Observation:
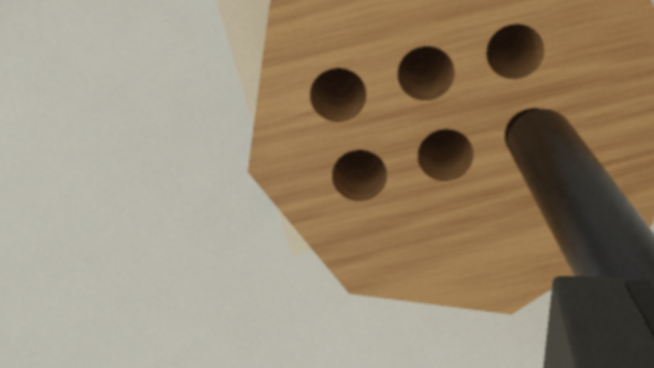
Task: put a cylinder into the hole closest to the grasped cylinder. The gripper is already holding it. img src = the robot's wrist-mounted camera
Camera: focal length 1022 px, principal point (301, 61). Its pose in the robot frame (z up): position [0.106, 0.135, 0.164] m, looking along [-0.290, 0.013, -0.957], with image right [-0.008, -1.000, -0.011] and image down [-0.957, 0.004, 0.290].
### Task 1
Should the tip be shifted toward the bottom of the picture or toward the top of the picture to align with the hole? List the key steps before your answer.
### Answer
Tip at (539, 138), hole at (515, 51)
Gap along the axis ≈ 31.8 mm
Pushed straight in, it lands at (492, 58)
Its miss has a component of 6.3 px toward the bottom of the picture
Scale that way ≈ 6.71 px/mm
Offset = 6.3 / 6.71 = 0.9 mm
Answer: Up
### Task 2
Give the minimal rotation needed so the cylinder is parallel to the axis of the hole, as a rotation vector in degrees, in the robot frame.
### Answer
[1, -3, 0]
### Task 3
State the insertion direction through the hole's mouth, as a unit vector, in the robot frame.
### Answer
[0.00, 0.00, -1.00]
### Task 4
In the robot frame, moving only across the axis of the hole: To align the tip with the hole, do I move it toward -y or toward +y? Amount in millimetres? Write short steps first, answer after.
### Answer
Move to the right ≈ 3.1 mm, along [-0.01, -1.00, 0.00]
Move toward the bottom of the picture ≈ -0.9 mm, along [-1.00, 0.01, 0.00]
y: 3.1 × -1.0 + -0.9 × 0.01 = -3.1 mm
Answer: -y, 3.1 mm
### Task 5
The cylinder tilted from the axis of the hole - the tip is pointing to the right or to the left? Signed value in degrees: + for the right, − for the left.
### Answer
1
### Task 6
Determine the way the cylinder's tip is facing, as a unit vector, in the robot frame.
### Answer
[-0.05, -0.02, -1.00]
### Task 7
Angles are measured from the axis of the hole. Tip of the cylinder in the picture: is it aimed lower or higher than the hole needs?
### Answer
lower
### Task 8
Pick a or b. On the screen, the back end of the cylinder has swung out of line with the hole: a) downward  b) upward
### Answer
b
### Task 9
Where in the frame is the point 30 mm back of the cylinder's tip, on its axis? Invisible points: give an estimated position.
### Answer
(609, 247)
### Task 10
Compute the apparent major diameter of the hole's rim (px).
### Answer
59 px
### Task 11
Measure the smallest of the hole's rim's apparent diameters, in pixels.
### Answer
54 px
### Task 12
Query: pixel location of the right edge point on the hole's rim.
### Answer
(544, 51)
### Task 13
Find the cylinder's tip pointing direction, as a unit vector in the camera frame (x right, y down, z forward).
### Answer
[0.03, -0.24, 0.97]
